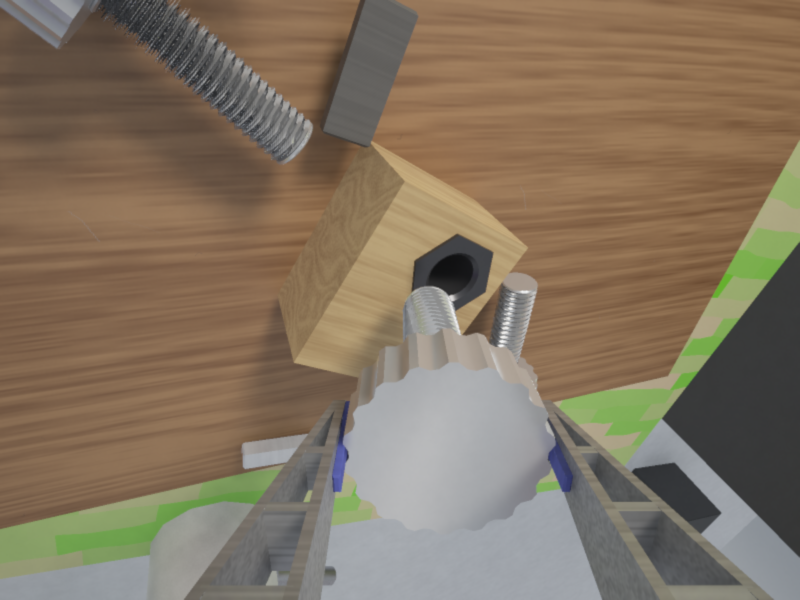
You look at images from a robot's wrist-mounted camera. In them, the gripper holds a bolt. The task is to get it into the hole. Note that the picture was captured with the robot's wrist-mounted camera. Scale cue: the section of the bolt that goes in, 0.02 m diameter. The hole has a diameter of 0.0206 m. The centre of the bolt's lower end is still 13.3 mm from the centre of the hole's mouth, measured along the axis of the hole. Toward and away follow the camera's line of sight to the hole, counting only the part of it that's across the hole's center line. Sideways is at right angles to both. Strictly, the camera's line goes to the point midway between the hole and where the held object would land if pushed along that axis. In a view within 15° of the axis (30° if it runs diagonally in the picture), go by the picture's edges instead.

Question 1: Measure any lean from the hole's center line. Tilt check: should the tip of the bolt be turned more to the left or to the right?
left
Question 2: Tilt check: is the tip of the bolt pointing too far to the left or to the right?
right
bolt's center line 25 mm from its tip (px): (432, 337)
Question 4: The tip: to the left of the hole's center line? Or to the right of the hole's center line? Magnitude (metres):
0.0152 m left
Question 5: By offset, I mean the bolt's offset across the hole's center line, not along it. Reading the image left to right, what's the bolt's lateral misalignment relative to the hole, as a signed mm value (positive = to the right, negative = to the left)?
-15.2 mm
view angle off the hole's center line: 42°
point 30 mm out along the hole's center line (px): (486, 321)
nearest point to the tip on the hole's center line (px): (466, 296)
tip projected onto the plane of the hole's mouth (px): (416, 290)
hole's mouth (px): (452, 278)
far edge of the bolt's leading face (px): (439, 326)
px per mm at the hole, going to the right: 2.4
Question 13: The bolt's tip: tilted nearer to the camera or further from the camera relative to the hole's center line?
further
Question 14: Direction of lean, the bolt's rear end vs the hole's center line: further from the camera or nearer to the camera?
nearer
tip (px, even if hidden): (428, 308)
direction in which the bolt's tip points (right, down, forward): [0.00, -0.38, 0.93]
